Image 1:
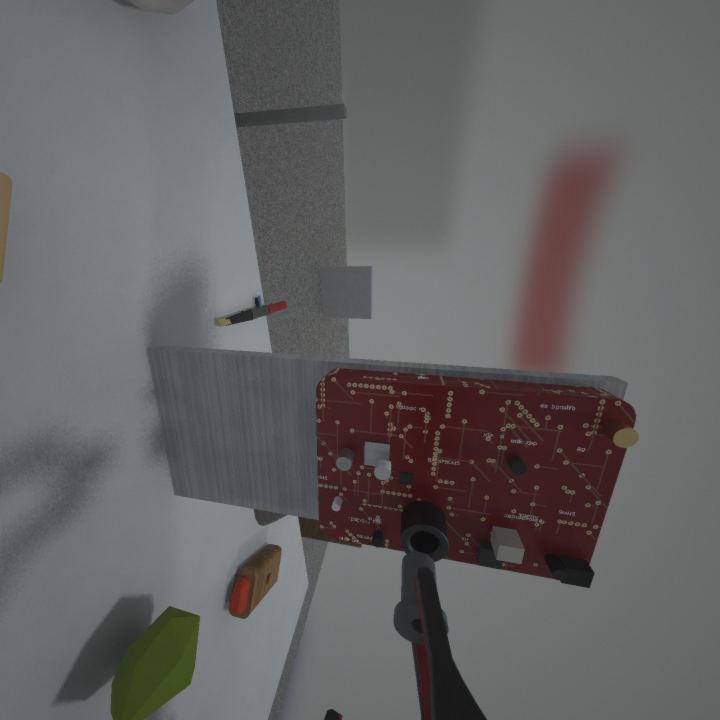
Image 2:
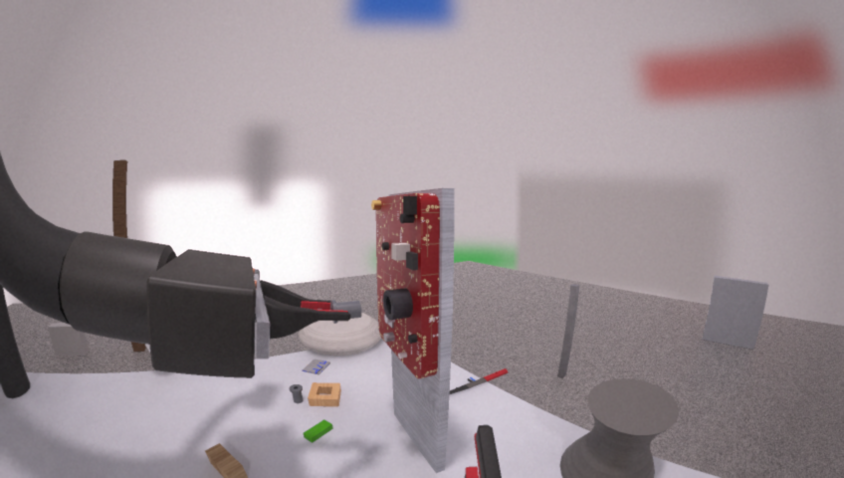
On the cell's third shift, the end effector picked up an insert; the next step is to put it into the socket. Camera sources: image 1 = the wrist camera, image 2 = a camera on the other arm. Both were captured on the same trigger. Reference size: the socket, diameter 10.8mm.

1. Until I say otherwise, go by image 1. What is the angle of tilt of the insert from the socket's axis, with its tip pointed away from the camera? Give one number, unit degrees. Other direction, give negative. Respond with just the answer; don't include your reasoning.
0

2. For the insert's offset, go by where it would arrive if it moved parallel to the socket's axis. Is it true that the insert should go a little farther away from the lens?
Yes

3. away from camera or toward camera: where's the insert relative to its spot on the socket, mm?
toward camera, 8.7 mm

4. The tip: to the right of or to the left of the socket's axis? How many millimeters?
2.3 mm left
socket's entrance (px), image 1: (424, 544)
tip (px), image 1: (418, 564)
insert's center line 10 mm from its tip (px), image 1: (419, 598)
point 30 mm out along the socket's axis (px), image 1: (429, 642)
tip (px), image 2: (359, 309)
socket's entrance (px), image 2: (387, 305)
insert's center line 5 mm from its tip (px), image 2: (351, 309)
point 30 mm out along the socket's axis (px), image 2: (337, 311)
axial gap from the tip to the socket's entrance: 15.1 mm
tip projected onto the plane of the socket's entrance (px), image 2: (383, 306)
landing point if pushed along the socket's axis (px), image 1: (417, 525)

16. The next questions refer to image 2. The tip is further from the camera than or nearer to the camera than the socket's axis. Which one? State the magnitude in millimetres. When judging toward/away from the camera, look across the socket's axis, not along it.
9.0 mm further

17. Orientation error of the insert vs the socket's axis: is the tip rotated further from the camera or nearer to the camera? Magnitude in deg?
0 degrees
